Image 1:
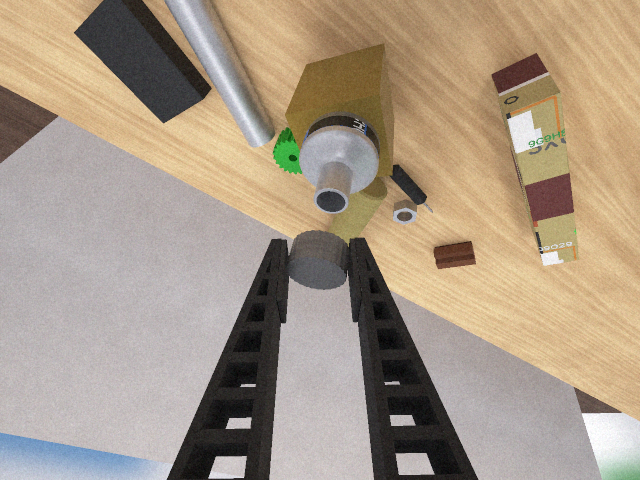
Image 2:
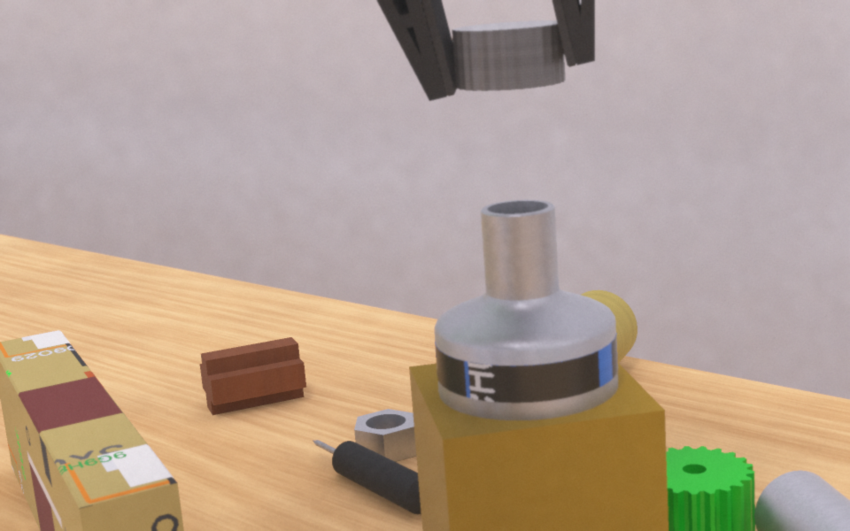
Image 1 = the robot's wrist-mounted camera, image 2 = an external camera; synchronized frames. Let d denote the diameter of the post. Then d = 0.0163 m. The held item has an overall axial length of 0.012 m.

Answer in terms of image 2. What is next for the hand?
It's lined up and straight, so guide it straight on.
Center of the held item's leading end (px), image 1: (321, 248)
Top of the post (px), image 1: (330, 201)
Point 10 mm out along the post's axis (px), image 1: (327, 218)
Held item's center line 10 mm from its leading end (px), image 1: (316, 269)
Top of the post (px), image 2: (517, 207)
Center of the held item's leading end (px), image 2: (510, 83)
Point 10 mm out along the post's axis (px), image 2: (514, 162)
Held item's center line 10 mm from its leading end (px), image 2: (507, 36)
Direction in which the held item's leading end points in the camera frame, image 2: [0.07, 0.97, 0.24]
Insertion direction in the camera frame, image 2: [0.08, 0.97, 0.25]
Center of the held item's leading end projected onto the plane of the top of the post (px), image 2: (517, 207)
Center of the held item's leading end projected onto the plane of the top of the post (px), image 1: (330, 200)
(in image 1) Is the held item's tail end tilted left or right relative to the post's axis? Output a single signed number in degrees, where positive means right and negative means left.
-0.1
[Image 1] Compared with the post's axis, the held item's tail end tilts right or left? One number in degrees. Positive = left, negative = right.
0.1
